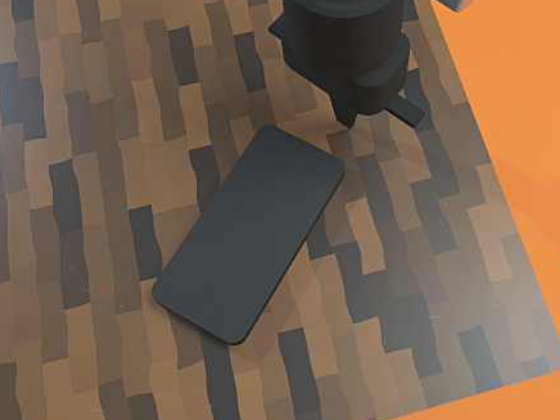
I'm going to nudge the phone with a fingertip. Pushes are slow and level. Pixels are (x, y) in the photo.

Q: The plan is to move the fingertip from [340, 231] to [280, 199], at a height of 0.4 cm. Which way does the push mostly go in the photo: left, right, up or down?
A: left

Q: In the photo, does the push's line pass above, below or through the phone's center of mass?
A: Above it

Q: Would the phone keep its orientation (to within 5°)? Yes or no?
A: No
